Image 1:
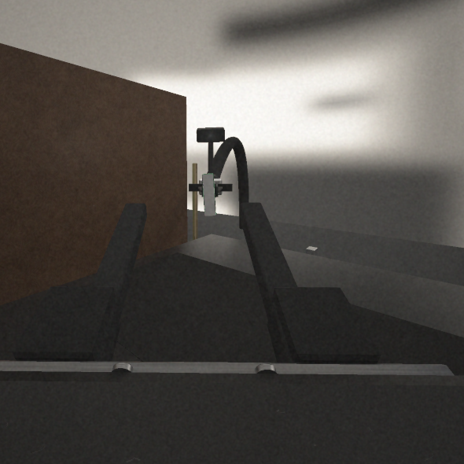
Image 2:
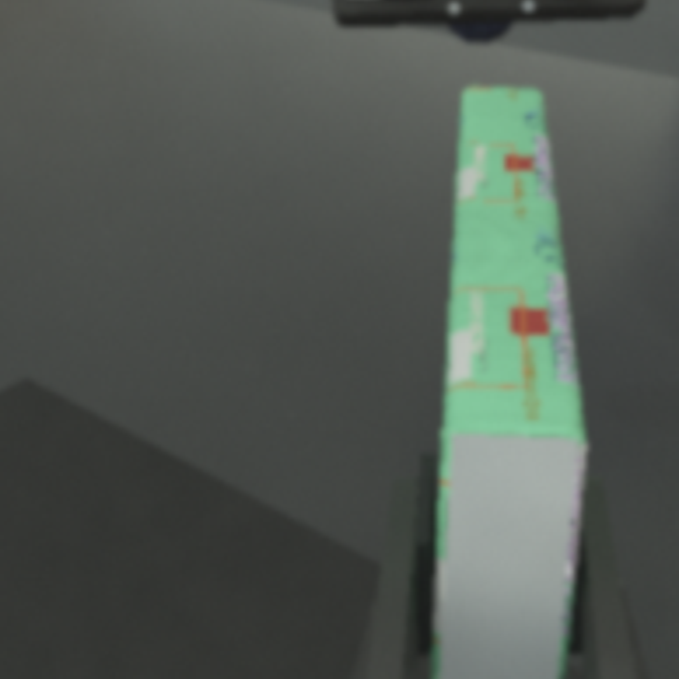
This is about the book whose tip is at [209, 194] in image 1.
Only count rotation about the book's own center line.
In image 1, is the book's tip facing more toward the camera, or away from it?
Toward
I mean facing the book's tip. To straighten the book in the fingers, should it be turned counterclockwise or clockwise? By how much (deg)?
Clockwise, 4 deg
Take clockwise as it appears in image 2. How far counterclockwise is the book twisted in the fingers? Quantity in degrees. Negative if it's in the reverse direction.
-4
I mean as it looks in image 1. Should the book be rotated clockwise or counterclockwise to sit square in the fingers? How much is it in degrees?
Clockwise, 4 deg
